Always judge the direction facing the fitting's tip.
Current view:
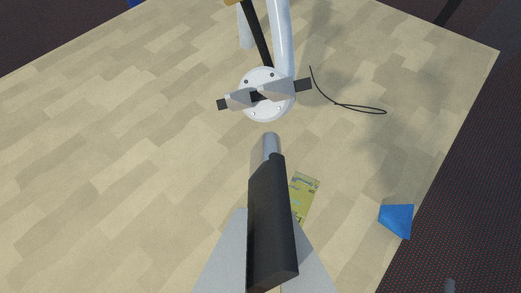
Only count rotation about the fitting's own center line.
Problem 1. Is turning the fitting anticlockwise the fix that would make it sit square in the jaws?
No
